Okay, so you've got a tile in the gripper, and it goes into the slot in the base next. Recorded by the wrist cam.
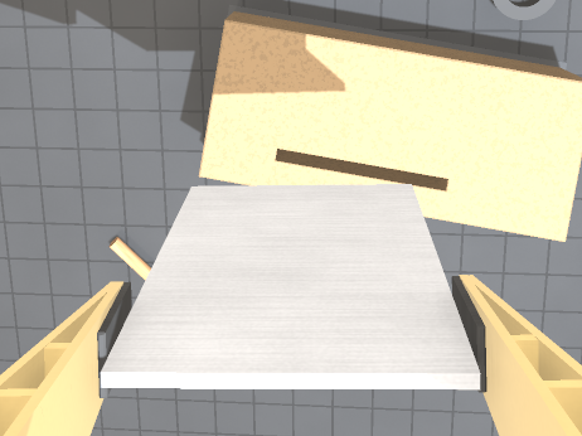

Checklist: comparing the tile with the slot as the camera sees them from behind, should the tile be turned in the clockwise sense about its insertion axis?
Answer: Yes

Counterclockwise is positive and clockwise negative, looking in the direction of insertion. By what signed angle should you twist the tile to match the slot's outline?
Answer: -11°

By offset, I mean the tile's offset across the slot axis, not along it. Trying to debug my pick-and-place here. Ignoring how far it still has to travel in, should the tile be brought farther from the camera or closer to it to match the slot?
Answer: Farther

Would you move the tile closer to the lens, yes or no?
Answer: No

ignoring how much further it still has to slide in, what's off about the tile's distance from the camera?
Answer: it's too close

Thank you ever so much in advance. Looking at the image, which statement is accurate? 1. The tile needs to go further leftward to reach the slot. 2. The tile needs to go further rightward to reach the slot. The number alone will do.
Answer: 2
